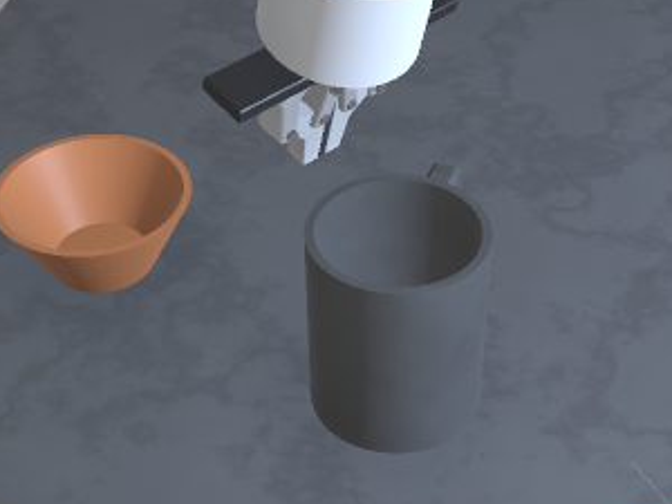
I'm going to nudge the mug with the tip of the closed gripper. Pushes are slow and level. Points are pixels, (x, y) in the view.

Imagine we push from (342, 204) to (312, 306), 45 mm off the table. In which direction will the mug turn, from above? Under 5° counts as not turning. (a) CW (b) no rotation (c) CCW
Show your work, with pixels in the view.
In the view, it goes mostly down.
The center of mass is at (401, 315). Projected to the push's height, it's at (402, 298).
The push's line passes left of the center of mass.
Pushing down, left of the center of mass, turns it counterclockwise.
Answer: c
